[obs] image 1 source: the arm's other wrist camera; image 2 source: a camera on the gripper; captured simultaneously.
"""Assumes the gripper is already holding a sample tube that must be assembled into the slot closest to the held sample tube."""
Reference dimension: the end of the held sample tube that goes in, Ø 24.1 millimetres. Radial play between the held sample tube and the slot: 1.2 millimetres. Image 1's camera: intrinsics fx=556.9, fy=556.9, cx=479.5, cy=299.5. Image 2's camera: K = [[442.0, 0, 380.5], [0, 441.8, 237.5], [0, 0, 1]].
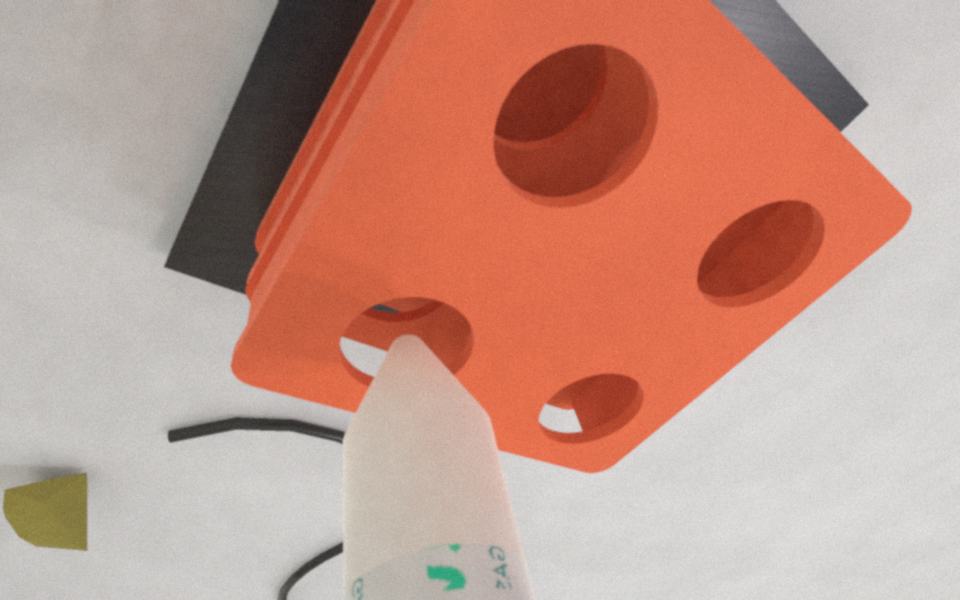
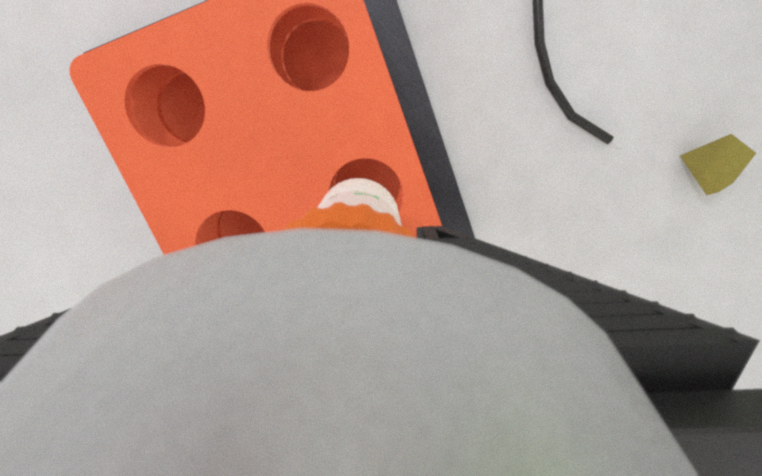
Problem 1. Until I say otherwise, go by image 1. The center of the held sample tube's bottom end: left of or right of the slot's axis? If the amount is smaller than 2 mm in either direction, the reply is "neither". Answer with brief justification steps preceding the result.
Tip at (407, 346), slot at (408, 348)
Gap along the axis ≈ 2.4 mm
Pushed straight in, it lands at (406, 337)
Its miss has a component of 0.7 px left
Scale that way ≈ 5.13 px/mm
Offset = 0.7 / 5.13 = 0.1 mm
Answer: neither
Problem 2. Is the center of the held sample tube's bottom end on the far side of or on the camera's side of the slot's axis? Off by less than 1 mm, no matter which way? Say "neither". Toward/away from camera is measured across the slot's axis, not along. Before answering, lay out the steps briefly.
Tip at (407, 346), slot at (408, 348)
Gap along the axis ≈ 2.4 mm
Pushed straight in, it lands at (406, 337)
Its miss has a component of 11.1 px towards the camera
Scale that way ≈ 3.61 px/mm
Offset = 11.1 / 3.61 = 3.1 mm
Answer: Camera's side
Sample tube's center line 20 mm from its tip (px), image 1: (418, 431)
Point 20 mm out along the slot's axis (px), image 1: (418, 430)
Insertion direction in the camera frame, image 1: [-0.19, -0.64, 0.74]
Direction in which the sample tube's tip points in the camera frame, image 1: [-0.19, -0.64, 0.74]
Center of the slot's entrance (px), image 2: (365, 196)
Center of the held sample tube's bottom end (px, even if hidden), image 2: (361, 204)
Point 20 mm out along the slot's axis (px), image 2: (364, 207)
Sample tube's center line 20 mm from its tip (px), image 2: (358, 217)
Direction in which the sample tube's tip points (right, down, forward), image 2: [-0.01, -0.26, 0.97]
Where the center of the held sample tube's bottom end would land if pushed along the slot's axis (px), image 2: (361, 203)
